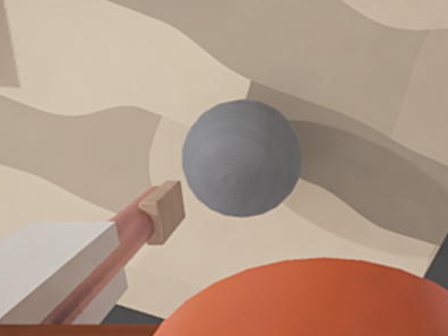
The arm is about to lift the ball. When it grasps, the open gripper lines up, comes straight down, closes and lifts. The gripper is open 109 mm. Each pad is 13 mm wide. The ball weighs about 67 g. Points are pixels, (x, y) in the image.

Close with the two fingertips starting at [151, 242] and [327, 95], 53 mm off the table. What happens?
It slips out of the fingers as they lift.
